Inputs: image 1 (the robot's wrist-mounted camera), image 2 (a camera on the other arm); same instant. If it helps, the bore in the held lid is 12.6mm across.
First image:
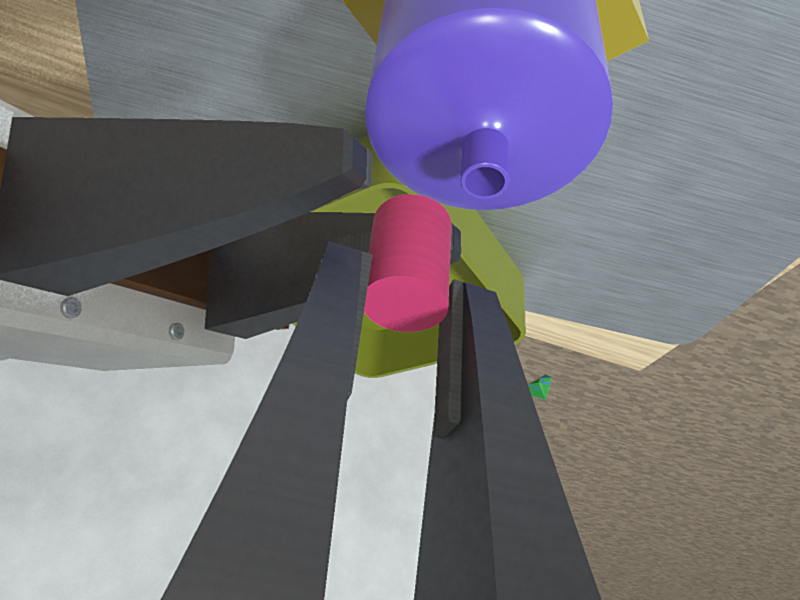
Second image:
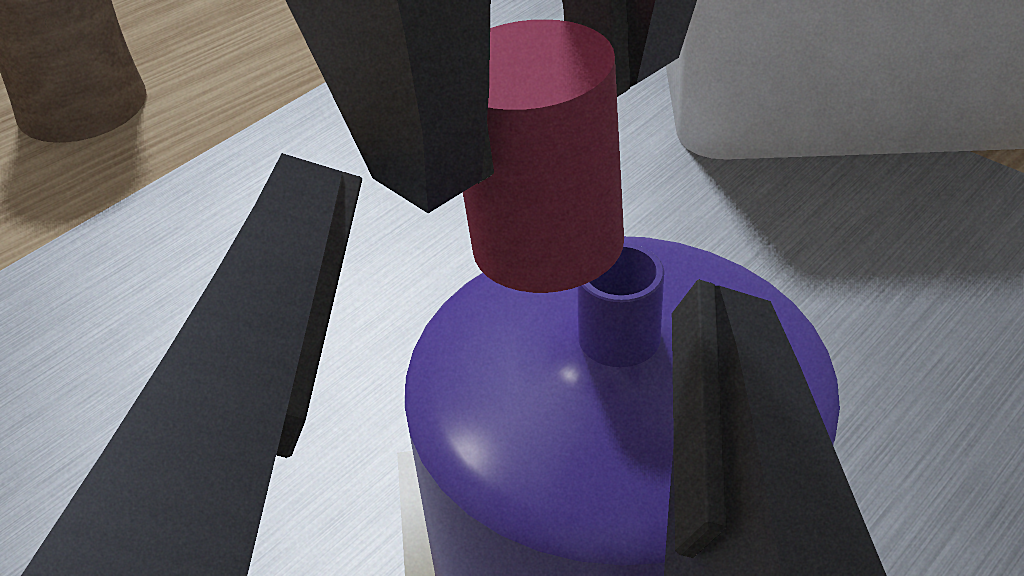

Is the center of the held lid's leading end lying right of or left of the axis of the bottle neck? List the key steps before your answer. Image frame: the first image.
Leading end at (412, 223), bottle neck at (484, 181)
Gap along the axis ≈ 16.4 mm
Pushed straight on, it lands at (417, 171)
Its miss has a component of 67.4 px left
Scale that way ≈ 4.33 px/mm
Offset = 67.4 / 4.33 = 15.6 mm
So: left
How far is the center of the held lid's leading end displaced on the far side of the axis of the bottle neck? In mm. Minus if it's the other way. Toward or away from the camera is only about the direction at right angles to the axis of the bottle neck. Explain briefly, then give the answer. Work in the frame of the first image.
The first image: leading end at (412, 223), bottle neck at (484, 181)
The second image: leading end at (548, 243), bottle neck at (620, 270)
Let g be the gap along the axis, d the offset away from the first image's camera, and s the offset to the right in the first image
s ≈ -15.6 mm
In the first image it looks 8.6 mm out along the axis: 0.68 g + 0.73 d + 0.05 s = 8.6
In the second image it looks 2.8 mm out along the axis: 0.73 g - 0.26 d + 0.63 s = 2.8
Solving: g = 16.4 mm, d = -2.5 mm
So: -2.5
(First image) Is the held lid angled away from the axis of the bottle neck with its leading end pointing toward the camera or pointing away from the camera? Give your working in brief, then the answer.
If it were straight, the held lid would be seen about 47° from end-on
It's seen about 43° from end-on
Its rear end leans 47 - 43 = 4° toward the camera, so its leading end points away from the camera
So: away
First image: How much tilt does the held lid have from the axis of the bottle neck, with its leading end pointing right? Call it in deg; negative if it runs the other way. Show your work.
Leading end at (412, 223)
20 mm back along its center line: (405, 293)
If it were straight, that would be at (404, 297)
The difference has a component of 1.0 px right
At about 5.08 px/mm, that's 1.0 / 5.08 = 0.2 mm
Its rear end leans asin(0.2 / 20) = 1° that way, so its leading end points left
So: -1
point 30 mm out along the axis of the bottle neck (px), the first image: (483, 283)
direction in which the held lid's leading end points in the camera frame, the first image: [0.08, -0.76, 0.64]
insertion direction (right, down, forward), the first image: [0.09, -0.80, 0.59]
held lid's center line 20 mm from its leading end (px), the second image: (531, 88)
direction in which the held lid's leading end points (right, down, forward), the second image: [0.11, 0.74, 0.66]
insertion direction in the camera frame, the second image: [0.05, 0.72, 0.69]
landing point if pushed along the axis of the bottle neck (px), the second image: (552, 345)
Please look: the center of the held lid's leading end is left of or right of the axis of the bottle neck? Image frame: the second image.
left
